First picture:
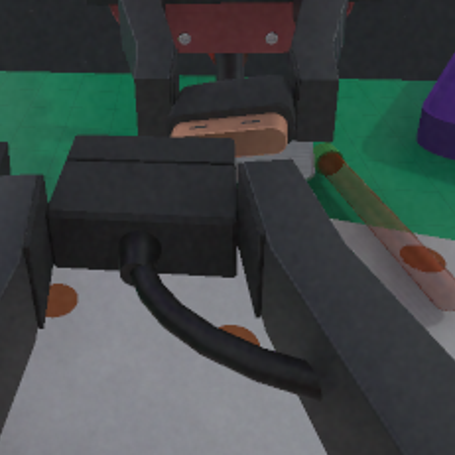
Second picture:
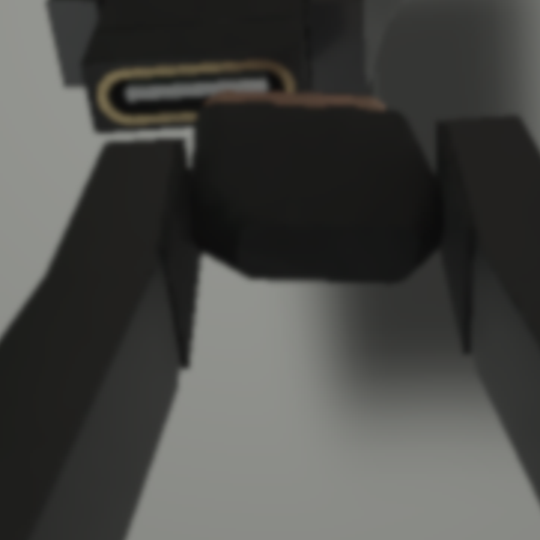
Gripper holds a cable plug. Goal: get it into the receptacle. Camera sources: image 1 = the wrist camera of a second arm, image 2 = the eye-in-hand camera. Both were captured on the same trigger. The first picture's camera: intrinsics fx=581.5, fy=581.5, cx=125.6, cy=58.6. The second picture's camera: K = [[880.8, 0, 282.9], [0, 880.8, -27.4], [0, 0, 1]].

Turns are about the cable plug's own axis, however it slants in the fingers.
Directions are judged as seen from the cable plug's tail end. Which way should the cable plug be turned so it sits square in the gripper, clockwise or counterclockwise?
counterclockwise

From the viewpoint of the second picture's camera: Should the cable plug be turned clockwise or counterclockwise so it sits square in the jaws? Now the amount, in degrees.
10 degrees counterclockwise
